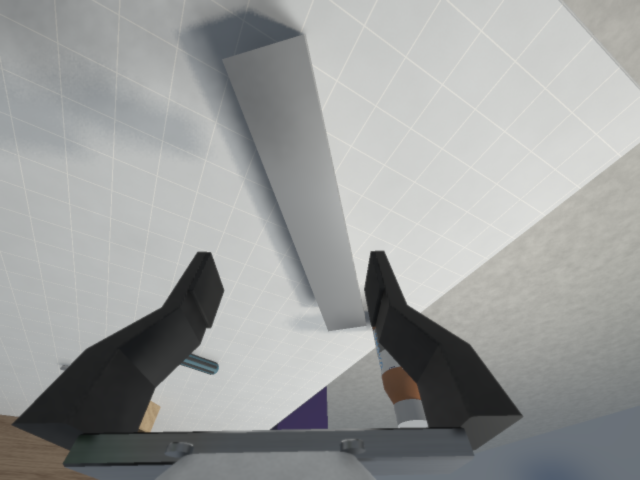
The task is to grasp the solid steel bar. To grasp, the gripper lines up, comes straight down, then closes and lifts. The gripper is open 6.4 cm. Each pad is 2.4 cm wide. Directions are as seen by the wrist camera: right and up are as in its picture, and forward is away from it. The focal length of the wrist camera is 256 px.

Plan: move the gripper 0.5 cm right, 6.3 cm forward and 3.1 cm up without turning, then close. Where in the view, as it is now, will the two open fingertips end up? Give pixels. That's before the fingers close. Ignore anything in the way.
(263, 215) and (357, 214)

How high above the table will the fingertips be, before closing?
3.3 cm

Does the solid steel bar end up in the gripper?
No.
